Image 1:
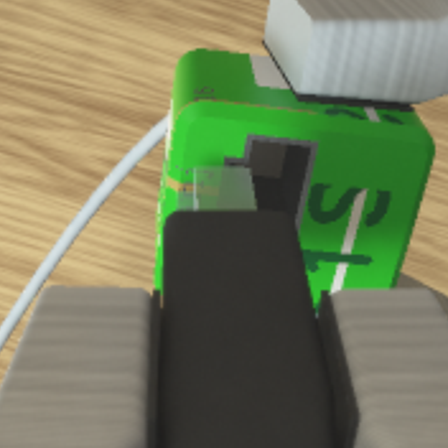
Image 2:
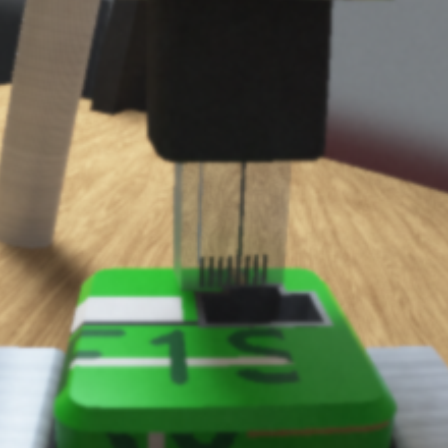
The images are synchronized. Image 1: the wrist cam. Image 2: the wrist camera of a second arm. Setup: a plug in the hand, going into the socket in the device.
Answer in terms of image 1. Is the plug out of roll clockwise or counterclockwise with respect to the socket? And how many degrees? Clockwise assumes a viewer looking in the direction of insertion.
6.0° counterclockwise
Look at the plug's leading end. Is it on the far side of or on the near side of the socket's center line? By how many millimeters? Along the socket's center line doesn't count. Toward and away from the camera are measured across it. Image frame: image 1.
1.2 mm to the far side
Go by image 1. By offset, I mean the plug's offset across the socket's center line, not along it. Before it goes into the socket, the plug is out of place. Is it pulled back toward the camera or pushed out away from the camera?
Pushed out
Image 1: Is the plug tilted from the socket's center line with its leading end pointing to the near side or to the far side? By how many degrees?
0.0°
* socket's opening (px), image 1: (273, 187)
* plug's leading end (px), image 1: (220, 207)
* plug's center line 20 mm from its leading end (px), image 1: (228, 303)
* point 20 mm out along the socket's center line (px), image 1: (292, 280)
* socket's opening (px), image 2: (260, 308)
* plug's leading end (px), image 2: (226, 278)
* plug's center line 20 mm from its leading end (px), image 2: (233, 103)
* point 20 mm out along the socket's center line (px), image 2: (271, 121)
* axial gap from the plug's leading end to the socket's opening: 0.9 mm
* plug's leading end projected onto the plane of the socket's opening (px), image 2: (226, 285)
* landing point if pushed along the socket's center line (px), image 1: (220, 204)
